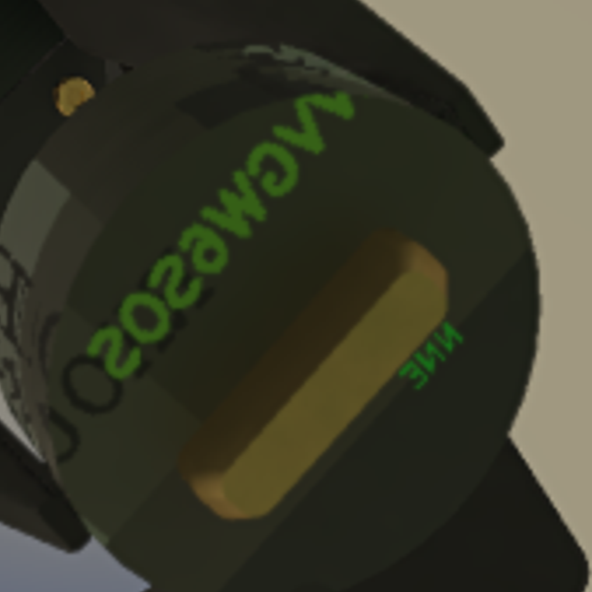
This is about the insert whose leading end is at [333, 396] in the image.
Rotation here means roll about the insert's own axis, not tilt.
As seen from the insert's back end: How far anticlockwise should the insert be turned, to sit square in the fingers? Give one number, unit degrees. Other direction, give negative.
7
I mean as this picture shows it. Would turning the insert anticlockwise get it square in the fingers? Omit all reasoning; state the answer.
no
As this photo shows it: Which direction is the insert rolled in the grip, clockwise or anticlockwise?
anticlockwise
